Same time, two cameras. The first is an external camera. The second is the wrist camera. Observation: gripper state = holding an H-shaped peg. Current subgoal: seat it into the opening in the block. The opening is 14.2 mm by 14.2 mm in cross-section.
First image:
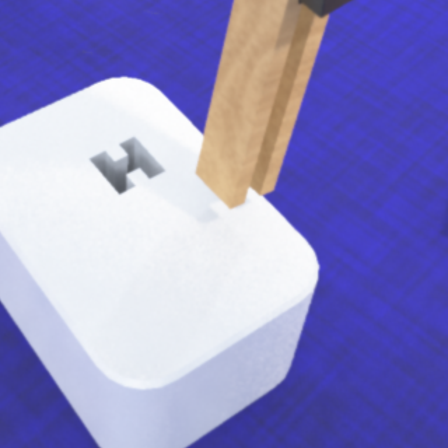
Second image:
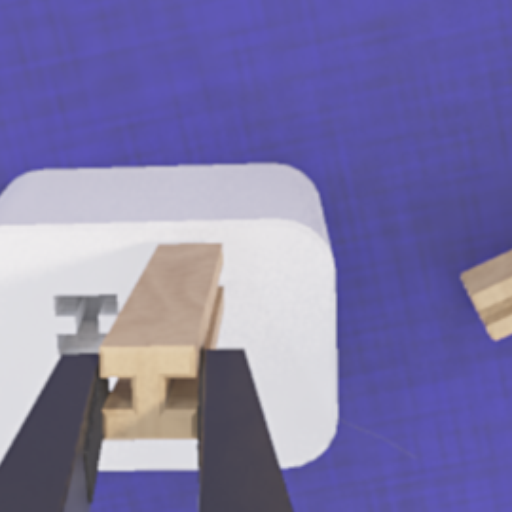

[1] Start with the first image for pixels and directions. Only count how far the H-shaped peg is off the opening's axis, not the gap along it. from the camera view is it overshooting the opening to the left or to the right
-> to the right
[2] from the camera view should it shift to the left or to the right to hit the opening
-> to the left
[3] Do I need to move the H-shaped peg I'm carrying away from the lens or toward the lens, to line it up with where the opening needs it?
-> I need to move it away from the lens.
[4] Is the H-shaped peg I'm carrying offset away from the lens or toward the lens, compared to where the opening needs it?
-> It's offset toward the lens.
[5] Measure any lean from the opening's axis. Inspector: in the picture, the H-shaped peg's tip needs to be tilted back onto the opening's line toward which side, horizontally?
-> Right
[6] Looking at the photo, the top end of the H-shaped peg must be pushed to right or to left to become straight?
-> left
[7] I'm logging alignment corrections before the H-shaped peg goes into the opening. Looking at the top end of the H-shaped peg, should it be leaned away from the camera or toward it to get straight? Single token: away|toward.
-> toward
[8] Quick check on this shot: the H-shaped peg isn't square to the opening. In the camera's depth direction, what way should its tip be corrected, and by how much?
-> Away from the camera, 6°
